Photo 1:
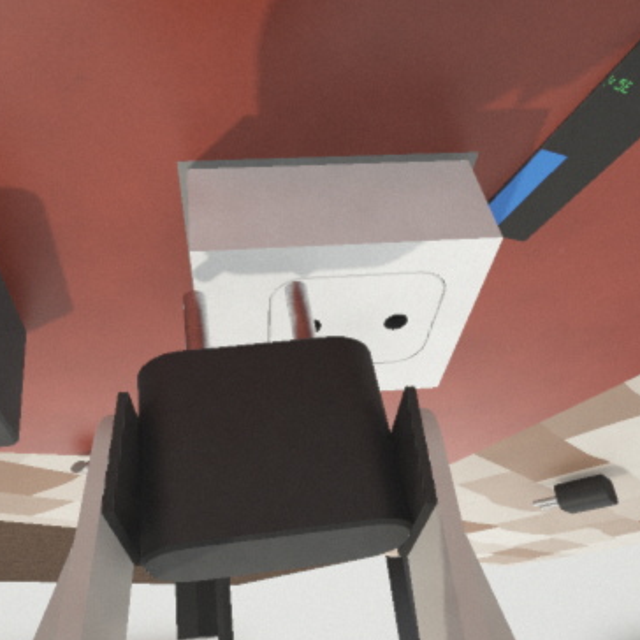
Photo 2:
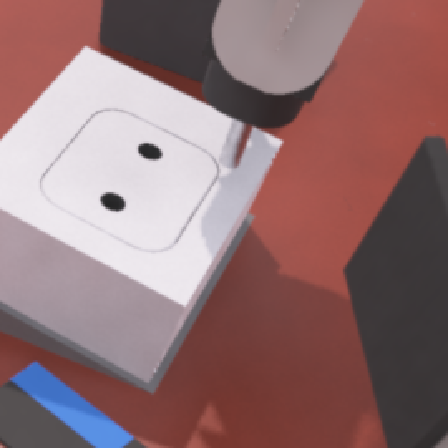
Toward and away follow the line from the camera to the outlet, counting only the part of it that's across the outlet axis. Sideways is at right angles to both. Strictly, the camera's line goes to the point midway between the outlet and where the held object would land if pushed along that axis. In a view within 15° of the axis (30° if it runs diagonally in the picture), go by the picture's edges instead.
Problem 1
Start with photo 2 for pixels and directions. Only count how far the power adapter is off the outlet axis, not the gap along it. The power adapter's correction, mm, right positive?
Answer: -17.7 mm
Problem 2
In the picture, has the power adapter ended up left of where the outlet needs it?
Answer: No
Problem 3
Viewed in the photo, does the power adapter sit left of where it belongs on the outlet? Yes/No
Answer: No
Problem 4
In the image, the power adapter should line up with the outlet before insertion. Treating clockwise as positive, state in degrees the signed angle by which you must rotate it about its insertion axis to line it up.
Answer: +2°
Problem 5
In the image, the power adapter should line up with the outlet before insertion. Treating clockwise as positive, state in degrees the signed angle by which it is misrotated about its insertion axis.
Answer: -2°
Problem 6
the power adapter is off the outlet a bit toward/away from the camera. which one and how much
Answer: away, 21.1 mm
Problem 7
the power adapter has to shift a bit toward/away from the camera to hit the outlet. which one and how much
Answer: toward, 21.1 mm
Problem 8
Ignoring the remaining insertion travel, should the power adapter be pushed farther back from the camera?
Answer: No.
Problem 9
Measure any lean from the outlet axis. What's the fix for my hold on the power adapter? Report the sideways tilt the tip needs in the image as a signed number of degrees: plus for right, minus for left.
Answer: -4°
